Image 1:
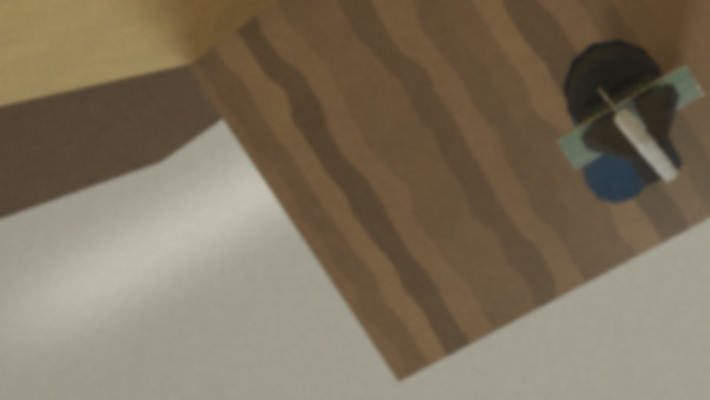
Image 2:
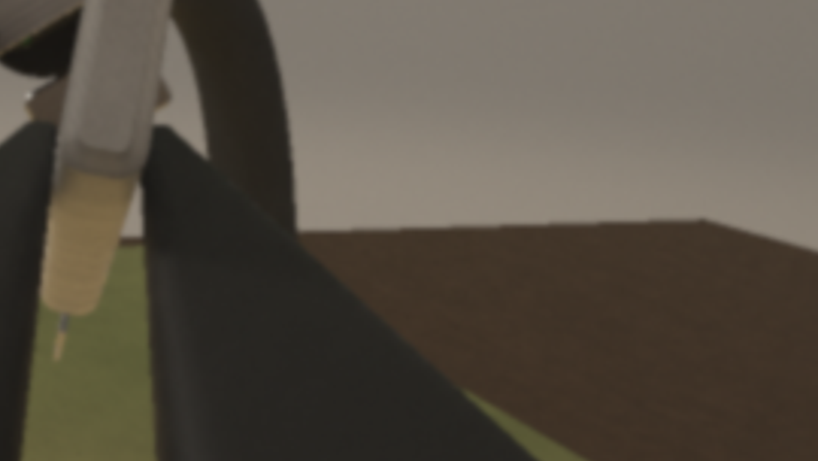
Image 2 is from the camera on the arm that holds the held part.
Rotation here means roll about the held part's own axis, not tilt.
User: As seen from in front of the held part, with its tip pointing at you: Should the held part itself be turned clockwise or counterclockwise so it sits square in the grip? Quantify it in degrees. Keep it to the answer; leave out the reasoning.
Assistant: Clockwise, 9°

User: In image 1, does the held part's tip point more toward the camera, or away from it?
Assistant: Toward

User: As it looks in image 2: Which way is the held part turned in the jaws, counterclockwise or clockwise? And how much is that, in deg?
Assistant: Clockwise, 9°

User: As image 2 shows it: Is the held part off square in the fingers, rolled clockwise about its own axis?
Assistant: Yes
